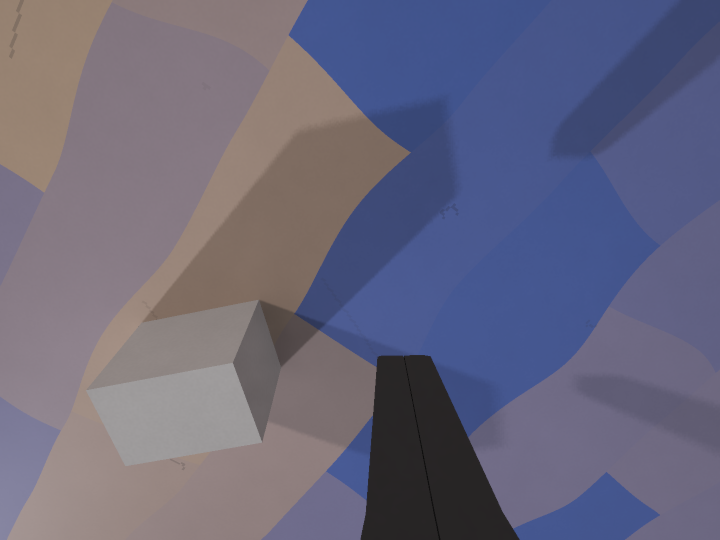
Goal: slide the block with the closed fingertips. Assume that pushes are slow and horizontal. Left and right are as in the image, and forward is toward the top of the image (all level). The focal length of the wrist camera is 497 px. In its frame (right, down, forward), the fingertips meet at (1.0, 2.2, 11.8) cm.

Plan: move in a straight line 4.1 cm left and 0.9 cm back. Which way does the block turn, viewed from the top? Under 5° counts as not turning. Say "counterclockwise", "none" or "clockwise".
none

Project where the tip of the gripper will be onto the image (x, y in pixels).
(233, 395)

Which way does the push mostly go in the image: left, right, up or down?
left

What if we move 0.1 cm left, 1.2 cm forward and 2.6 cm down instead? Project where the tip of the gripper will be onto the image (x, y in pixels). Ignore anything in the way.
(394, 272)
